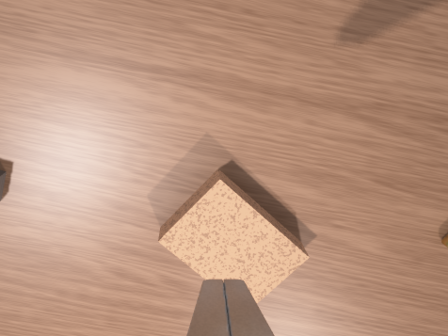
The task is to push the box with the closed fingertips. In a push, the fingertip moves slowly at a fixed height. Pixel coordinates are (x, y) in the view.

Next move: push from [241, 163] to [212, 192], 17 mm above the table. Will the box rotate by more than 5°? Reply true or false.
true
